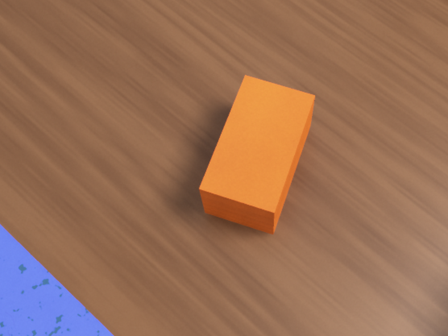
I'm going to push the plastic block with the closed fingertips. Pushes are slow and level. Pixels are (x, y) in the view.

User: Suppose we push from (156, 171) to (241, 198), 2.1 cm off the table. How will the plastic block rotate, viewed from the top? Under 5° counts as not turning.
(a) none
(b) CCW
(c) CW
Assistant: b
